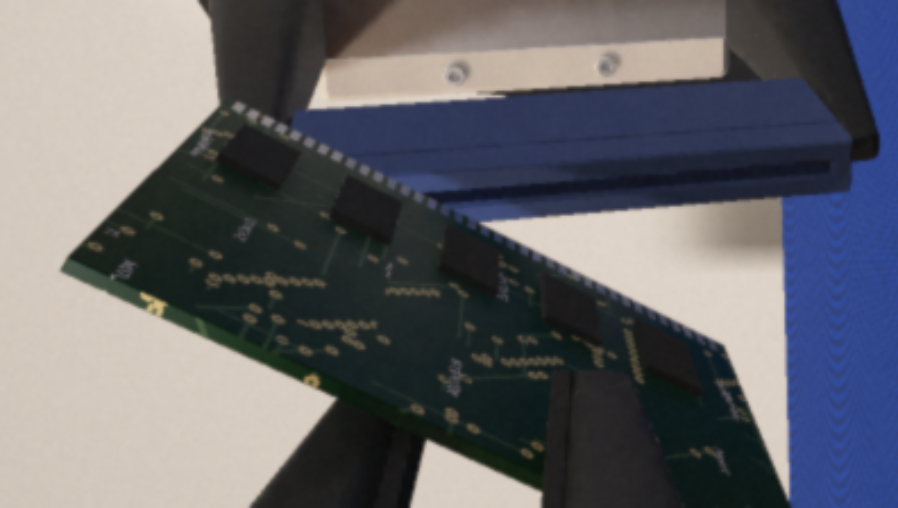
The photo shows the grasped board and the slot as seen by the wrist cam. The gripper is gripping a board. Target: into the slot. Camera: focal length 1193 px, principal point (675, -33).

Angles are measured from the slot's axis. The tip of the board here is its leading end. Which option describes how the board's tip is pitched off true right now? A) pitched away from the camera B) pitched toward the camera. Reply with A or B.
A
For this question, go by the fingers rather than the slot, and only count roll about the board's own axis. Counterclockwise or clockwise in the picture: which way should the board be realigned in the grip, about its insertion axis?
counterclockwise
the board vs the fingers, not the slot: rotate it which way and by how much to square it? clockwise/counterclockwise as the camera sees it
counterclockwise, 30°
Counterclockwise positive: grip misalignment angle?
-30°
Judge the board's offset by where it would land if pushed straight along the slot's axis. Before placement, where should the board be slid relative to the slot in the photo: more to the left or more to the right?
It should be slid more to the right.
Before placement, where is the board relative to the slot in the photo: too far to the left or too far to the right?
It's too far to the left.
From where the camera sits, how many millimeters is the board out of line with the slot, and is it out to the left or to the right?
14 mm, to the left
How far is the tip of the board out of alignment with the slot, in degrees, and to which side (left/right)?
2 degrees, right
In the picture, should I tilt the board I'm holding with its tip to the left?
Yes
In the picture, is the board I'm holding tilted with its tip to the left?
No
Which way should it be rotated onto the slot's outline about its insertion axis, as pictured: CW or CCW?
CCW
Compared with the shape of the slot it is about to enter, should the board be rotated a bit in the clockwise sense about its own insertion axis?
No
